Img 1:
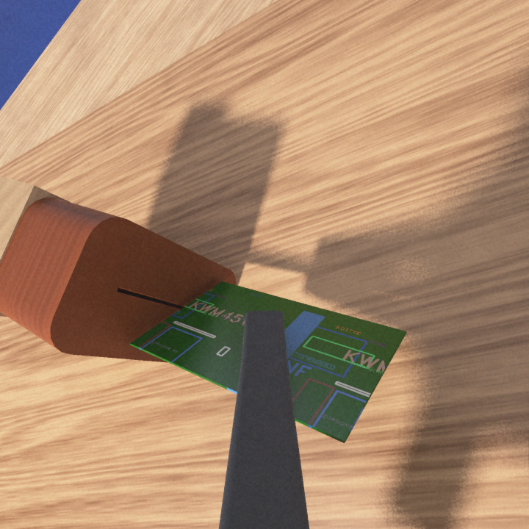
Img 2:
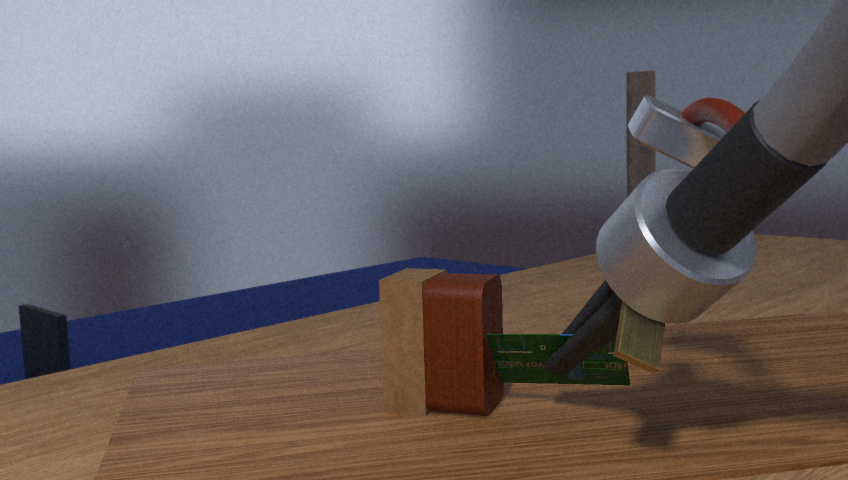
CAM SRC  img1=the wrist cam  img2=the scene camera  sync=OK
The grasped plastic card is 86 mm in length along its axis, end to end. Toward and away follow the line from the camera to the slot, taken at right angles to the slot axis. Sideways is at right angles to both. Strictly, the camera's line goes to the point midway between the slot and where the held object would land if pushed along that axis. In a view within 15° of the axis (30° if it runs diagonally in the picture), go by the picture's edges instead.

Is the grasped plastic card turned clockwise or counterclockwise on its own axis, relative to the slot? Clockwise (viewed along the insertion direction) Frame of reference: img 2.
Counterclockwise
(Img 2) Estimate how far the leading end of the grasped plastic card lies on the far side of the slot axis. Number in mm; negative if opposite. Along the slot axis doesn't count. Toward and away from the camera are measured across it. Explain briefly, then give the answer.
Img 2: tip at (494, 358), slot at (493, 347)
Img 1: tip at (181, 309), slot at (169, 304)
Let g be the gap along the axis, d the offset away from img 2's camera, and s the offset downward in img 2
s ≈ 7.4 mm
In img 2 it looks 0.8 mm out along the axis: 0.96 g + 0.27 d = 0.8
In img 1 it looks 0.0 mm across the axis (down is positive): -0.98 d + 0.17 s = 0.0
Solving: g = 0.5 mm, d = 1.3 mm
Answer: 1.3
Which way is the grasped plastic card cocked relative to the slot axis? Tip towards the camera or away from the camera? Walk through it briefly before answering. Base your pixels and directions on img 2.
If it were straight, the grasped plastic card would be seen about 74° from end-on
It's seen about 77° from end-on
Its rear end leans 77 - 74 = 3° away from the camera, so its tip points towards the camera
Answer: Towards
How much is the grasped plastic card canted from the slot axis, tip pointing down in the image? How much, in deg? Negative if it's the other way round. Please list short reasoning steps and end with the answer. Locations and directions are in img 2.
Tip at (494, 358)
50 mm back along its center line: (570, 359)
If it were straight, that would be at (569, 363)
The difference has a component of 3.7 px up in the image
At about 1.57 px/mm, that's 3.7 / 1.57 = 2.4 mm
Its rear end leans asin(2.4 / 50) = 3° that way, so its tip points down in the image
Answer: 3
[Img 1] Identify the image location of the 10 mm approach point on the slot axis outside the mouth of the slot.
(187, 311)
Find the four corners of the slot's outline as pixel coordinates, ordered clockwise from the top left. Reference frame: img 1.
(121, 288), (207, 313), (206, 316), (119, 292)
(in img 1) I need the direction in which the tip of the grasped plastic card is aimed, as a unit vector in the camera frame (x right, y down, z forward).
[-0.83, -0.19, 0.53]
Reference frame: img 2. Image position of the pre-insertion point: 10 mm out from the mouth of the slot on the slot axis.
(508, 348)
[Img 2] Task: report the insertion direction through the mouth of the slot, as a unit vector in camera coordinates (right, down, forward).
[-0.94, -0.02, 0.35]
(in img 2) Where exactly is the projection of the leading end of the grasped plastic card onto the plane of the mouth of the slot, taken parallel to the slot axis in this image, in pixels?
(493, 358)
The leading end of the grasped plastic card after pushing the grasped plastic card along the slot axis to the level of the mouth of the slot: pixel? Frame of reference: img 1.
(180, 309)
